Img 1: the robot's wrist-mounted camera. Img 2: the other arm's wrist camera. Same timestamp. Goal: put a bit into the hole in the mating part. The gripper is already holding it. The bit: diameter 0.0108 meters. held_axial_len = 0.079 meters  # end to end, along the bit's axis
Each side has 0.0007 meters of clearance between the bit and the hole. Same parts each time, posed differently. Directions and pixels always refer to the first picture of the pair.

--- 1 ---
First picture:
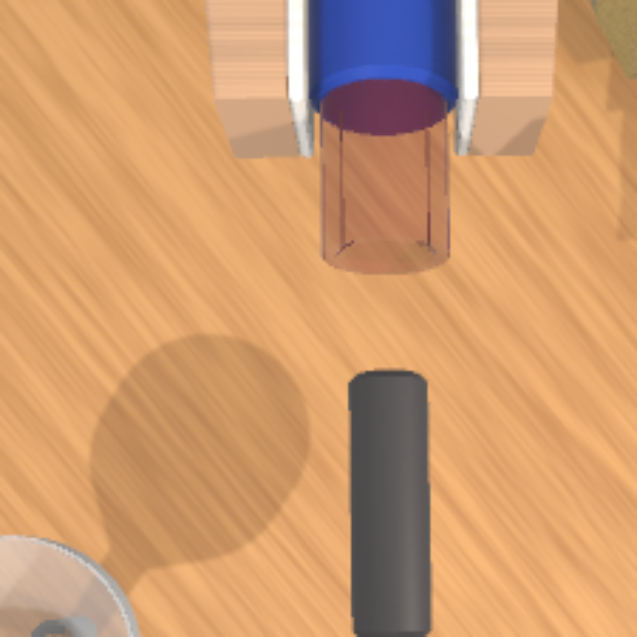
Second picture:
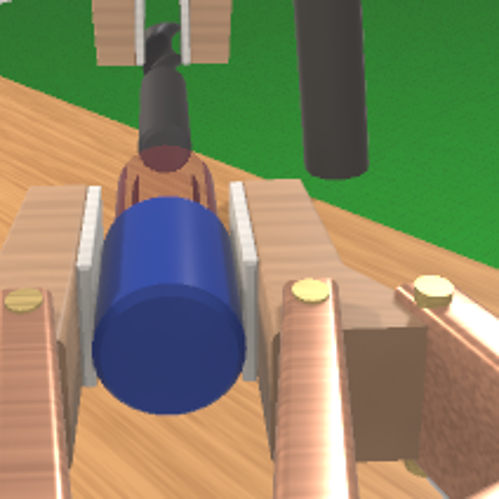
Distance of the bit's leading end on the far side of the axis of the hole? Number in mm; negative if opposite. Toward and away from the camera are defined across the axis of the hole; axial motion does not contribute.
0.0

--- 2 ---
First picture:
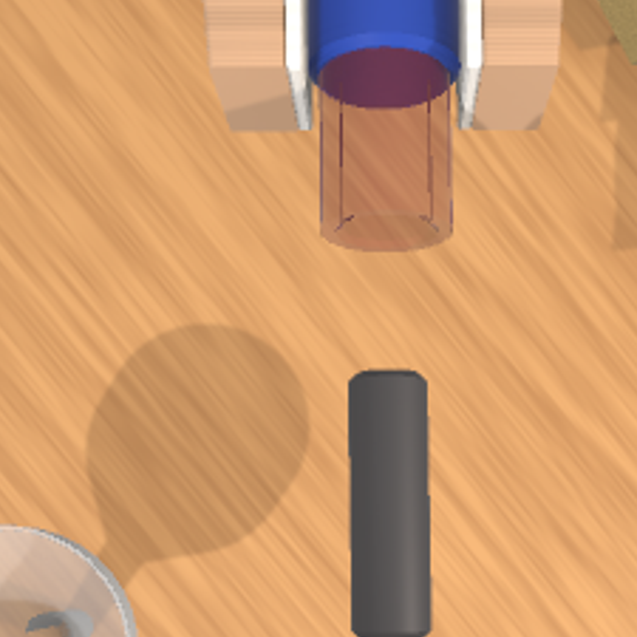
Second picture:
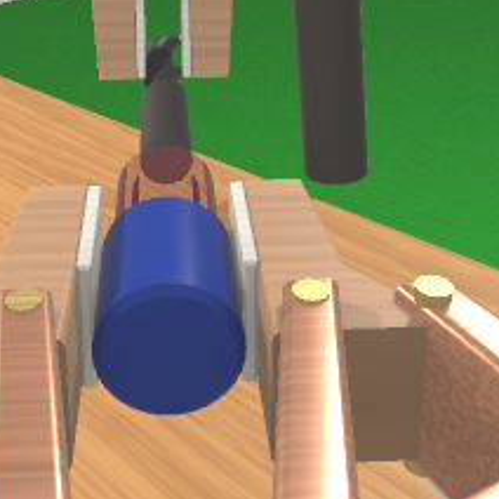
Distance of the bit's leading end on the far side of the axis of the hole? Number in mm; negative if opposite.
+3.5
